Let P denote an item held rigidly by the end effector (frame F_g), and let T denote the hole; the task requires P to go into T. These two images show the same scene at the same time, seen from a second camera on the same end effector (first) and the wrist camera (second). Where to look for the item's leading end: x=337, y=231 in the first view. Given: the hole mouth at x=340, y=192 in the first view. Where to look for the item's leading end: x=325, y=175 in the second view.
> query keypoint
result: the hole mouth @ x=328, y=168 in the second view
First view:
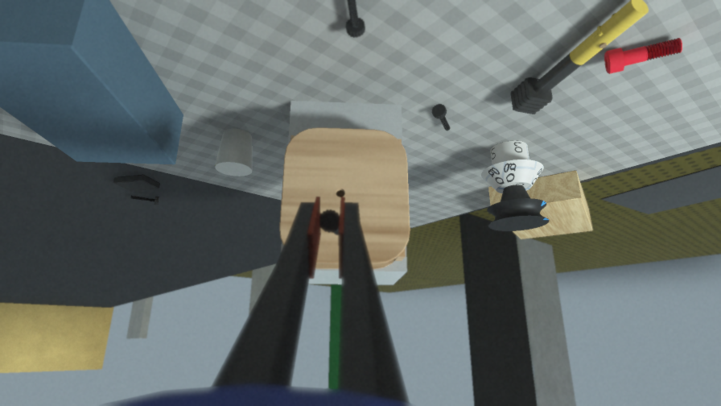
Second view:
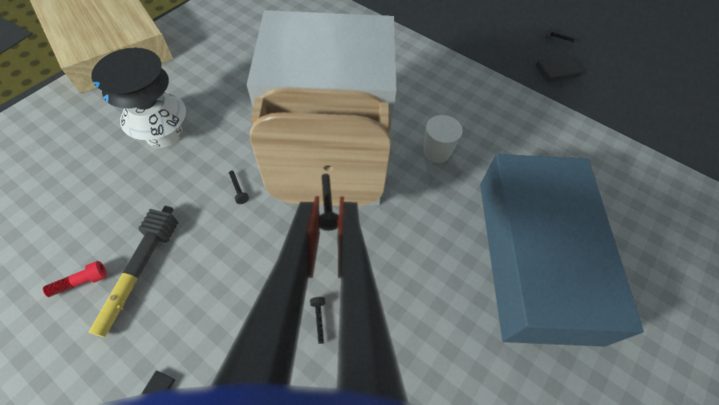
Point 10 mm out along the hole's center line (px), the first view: x=340, y=184
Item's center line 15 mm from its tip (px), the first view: x=331, y=223
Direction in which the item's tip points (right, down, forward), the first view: [0.07, 0.24, 0.97]
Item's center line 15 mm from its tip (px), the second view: x=328, y=211
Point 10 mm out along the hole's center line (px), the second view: x=326, y=188
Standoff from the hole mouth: 18.9 mm
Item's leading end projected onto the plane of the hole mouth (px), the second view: x=328, y=134
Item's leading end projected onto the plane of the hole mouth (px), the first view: x=337, y=243

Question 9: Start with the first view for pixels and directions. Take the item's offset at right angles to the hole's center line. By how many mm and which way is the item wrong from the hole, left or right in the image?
0.7 mm left

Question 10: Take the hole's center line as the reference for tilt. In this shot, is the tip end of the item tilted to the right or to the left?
It's tilted to the right.

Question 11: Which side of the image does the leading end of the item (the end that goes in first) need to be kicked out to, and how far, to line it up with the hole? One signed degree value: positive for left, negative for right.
7°

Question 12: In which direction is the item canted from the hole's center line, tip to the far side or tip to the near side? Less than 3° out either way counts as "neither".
Far side

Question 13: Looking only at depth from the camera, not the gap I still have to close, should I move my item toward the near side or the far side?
Toward the far side.
